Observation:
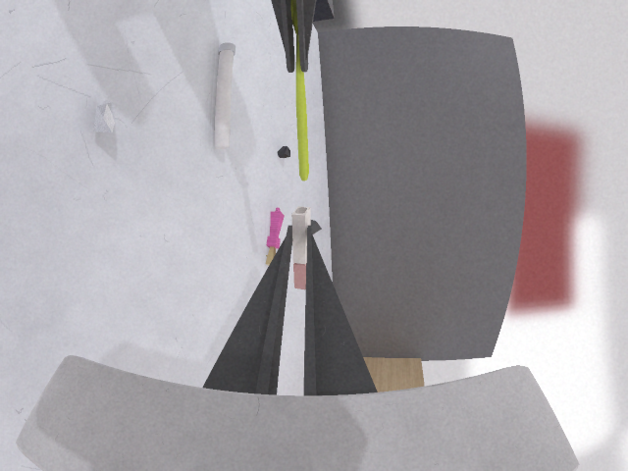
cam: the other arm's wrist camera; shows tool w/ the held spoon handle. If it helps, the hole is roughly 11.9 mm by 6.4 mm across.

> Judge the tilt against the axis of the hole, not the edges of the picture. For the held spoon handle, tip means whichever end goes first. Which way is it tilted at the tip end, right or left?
right

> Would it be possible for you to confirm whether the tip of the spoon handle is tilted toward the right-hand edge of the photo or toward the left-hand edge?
It is tilted toward the right-hand edge.

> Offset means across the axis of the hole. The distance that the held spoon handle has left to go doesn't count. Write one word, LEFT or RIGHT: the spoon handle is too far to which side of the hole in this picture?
RIGHT

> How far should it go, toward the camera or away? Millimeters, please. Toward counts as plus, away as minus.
+9.6 mm

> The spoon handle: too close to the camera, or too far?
Too far
